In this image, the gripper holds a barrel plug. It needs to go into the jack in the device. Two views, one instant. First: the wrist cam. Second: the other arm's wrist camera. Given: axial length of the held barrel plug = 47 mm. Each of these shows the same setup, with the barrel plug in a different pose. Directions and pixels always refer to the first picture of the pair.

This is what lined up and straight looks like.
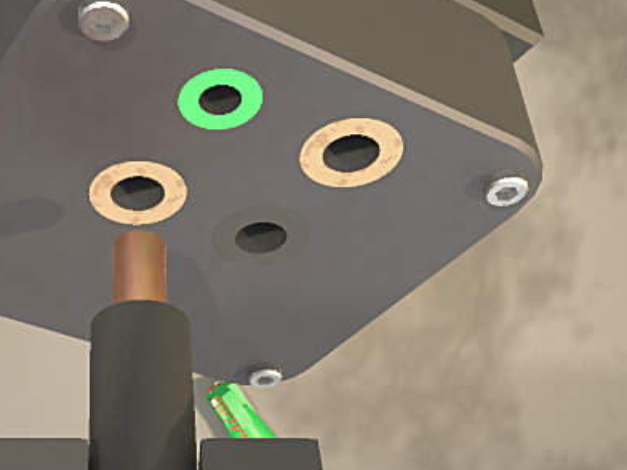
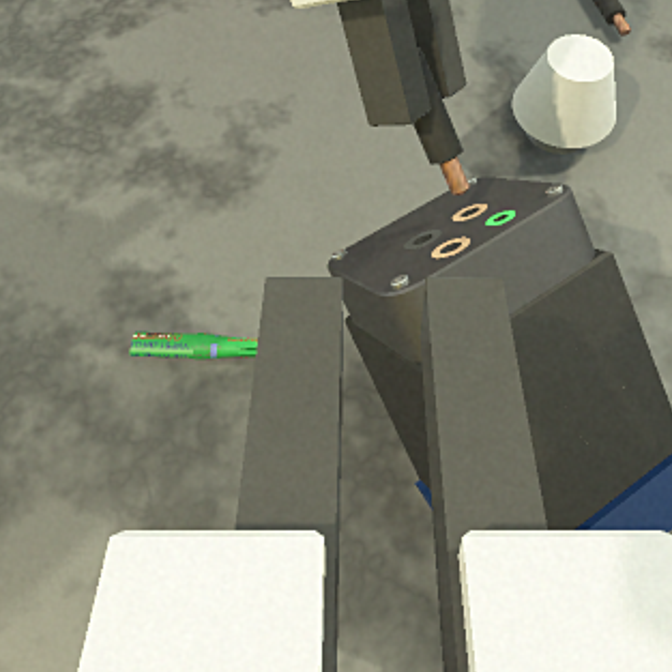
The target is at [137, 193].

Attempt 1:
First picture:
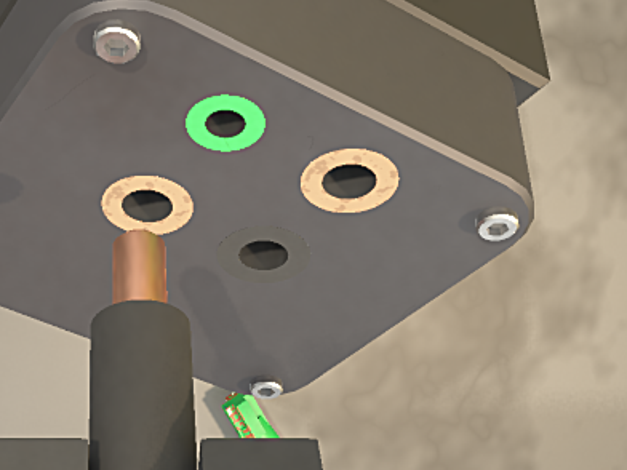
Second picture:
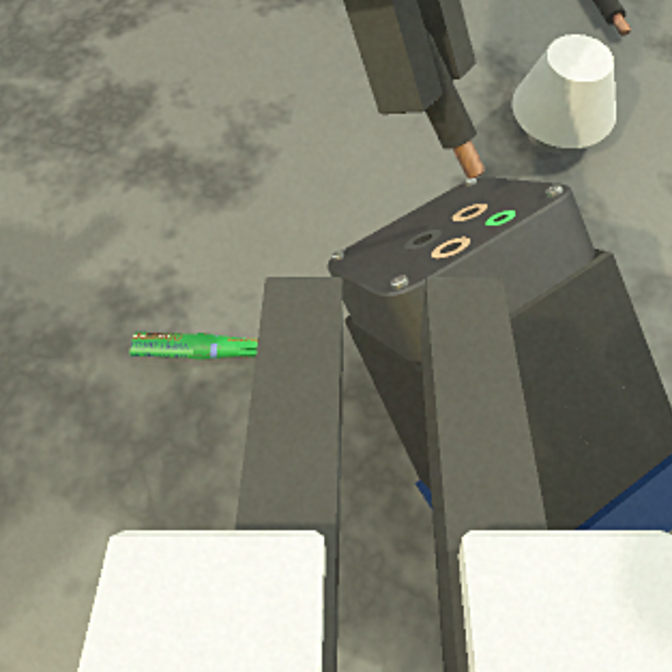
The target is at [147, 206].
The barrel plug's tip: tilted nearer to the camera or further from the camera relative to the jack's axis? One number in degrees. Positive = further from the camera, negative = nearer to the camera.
0

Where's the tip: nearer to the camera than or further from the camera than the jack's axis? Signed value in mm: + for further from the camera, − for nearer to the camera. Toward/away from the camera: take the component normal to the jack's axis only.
-6.6

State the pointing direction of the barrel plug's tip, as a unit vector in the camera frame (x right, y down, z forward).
[0.00, -0.81, 0.58]

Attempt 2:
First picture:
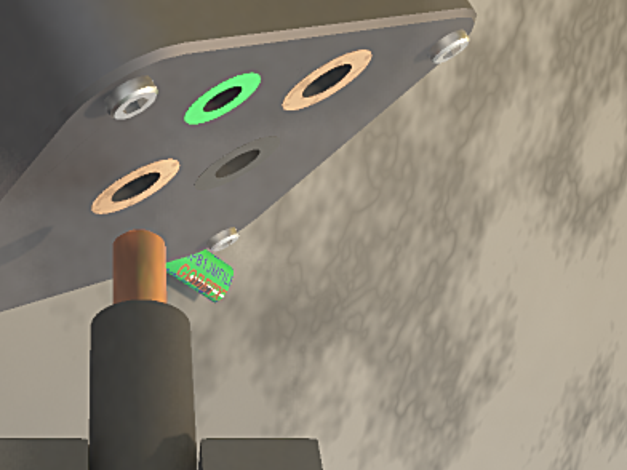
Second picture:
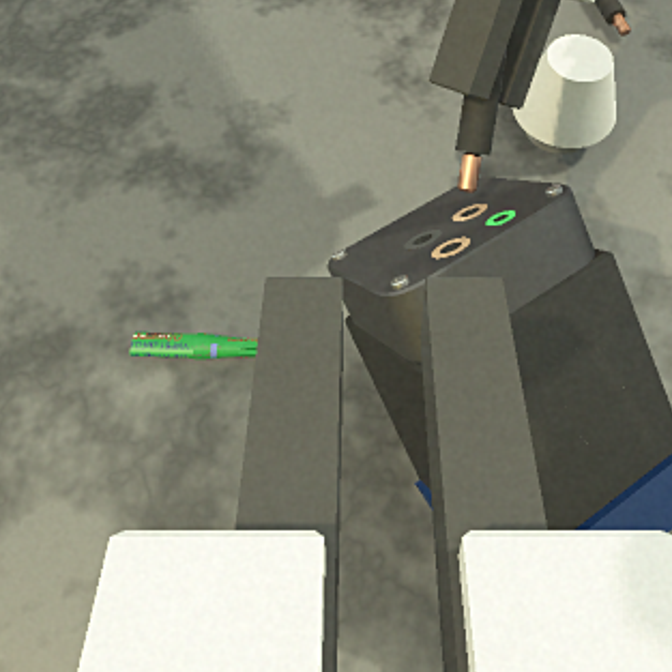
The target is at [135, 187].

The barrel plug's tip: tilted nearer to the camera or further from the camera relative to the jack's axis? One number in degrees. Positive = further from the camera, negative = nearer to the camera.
27

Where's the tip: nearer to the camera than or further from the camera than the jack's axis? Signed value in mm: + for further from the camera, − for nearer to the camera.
-0.5

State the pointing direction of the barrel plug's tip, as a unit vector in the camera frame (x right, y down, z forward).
[0.00, -0.81, 0.58]

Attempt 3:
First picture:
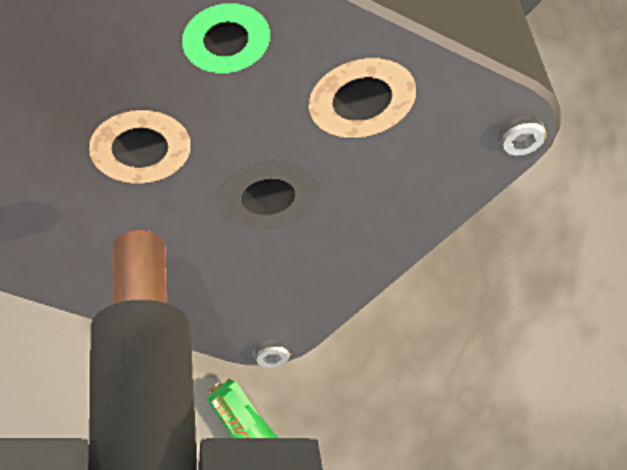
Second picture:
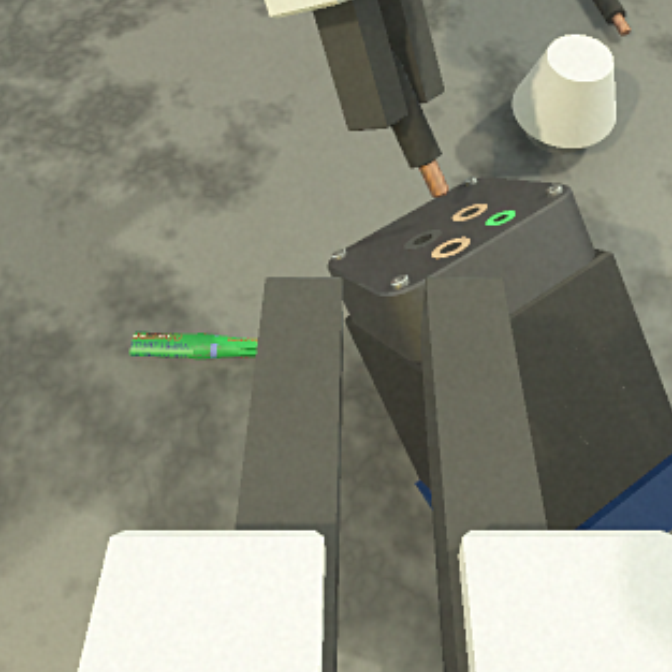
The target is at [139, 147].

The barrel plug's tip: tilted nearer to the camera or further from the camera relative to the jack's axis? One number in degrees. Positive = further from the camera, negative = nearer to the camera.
-2

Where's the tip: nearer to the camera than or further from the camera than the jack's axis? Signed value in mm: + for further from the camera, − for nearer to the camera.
7.0

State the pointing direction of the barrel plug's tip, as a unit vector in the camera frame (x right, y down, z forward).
[0.00, -0.81, 0.58]
